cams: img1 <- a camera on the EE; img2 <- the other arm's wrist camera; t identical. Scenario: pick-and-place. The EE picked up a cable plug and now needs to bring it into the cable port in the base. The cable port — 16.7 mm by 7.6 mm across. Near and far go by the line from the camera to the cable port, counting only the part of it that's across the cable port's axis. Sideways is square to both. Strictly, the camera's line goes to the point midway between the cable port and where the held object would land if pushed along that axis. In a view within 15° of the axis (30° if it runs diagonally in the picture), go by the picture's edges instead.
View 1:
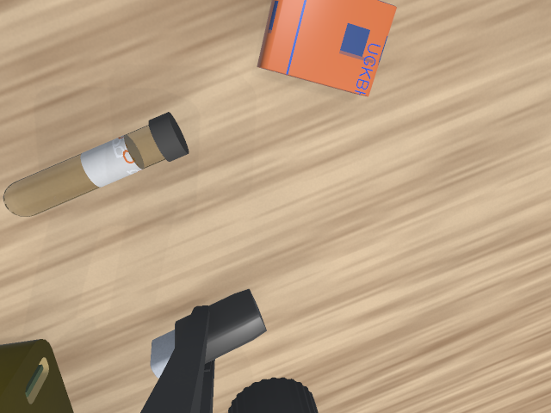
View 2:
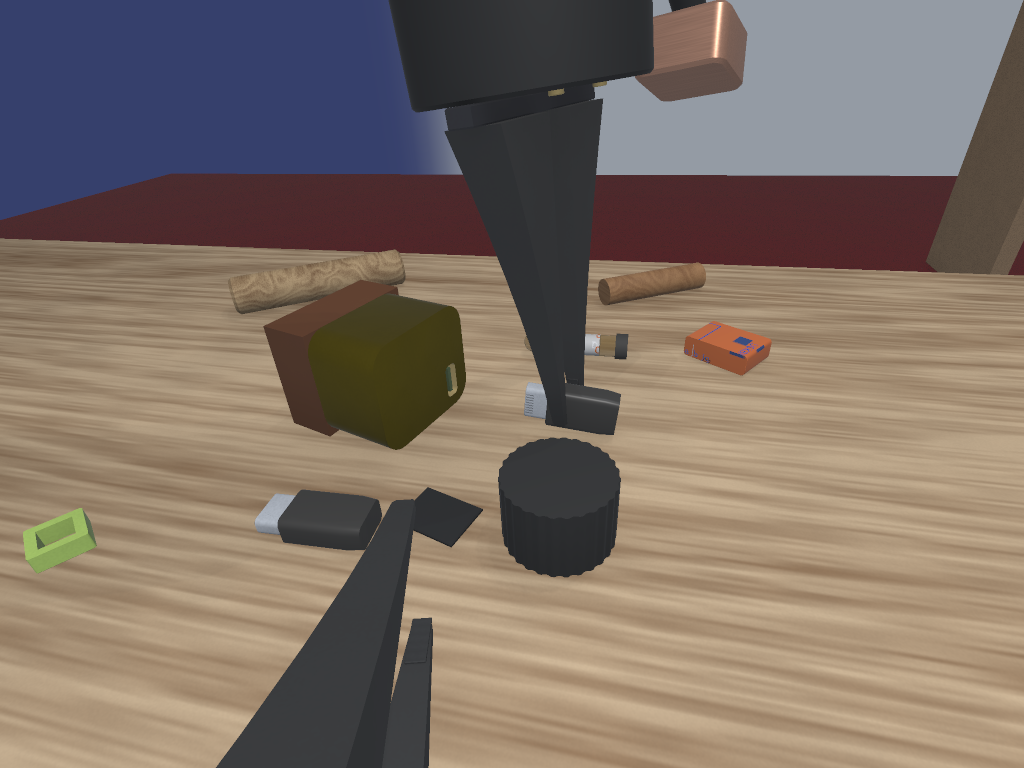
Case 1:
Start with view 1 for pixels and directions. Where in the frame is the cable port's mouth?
(37, 379)
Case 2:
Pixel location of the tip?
(155, 358)
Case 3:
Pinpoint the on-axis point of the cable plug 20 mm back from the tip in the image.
(205, 334)
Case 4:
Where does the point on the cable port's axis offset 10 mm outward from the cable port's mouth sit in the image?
(67, 374)
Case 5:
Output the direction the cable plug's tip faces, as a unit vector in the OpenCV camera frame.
[-0.91, 0.41, -0.11]
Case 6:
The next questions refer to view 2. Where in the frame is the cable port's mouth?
(451, 379)
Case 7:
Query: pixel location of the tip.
(526, 398)
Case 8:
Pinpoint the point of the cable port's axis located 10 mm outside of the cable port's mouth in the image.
(468, 384)
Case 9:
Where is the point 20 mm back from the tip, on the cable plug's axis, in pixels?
(569, 406)
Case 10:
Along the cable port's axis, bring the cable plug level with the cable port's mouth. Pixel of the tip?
(453, 378)
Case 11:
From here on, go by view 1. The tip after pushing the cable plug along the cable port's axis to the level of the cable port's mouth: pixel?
(36, 376)
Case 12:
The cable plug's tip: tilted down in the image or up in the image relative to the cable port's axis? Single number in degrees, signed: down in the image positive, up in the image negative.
+17
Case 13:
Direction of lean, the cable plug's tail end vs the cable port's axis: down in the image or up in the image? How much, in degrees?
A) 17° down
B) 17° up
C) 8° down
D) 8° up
B
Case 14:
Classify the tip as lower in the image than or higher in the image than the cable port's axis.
Higher
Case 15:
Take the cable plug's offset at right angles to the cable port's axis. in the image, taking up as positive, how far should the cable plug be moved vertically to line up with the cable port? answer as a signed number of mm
-1 mm
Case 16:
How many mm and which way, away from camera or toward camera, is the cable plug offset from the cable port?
1 mm toward the camera.
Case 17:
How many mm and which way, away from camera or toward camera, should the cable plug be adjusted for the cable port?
1 mm away from the camera.
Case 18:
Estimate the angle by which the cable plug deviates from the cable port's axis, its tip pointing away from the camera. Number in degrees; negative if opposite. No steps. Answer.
+7
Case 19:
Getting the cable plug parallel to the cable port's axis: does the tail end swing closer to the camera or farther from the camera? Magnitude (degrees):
7° farther
